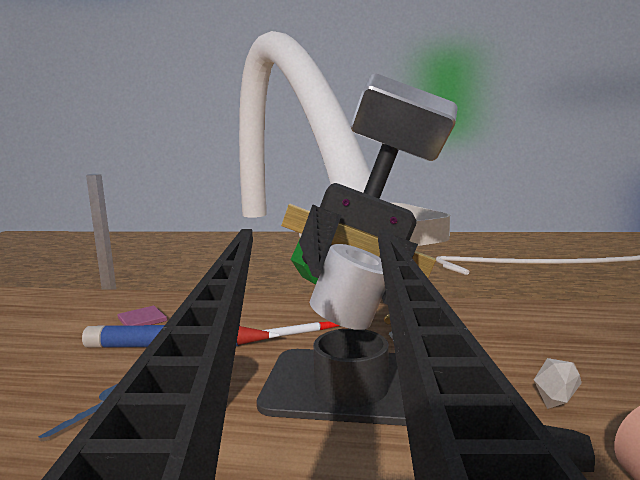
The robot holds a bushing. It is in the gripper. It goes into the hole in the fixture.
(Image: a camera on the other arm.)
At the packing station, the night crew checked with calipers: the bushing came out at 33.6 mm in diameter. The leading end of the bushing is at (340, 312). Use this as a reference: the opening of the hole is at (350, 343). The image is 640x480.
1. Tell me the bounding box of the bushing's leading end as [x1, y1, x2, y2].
[309, 296, 370, 329]

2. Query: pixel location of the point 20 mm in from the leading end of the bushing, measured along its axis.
(354, 277)

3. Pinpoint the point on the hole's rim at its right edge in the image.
(383, 342)

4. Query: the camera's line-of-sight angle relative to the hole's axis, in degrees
65

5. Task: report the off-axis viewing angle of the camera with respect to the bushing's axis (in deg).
69

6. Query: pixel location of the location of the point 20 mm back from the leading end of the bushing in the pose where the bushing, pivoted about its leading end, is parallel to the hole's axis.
(339, 275)

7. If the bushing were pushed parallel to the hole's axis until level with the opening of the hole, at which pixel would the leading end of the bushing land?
(341, 343)

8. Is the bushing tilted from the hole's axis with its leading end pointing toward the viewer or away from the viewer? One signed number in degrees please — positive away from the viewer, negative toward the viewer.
+1

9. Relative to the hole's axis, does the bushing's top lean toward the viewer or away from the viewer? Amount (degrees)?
1° toward
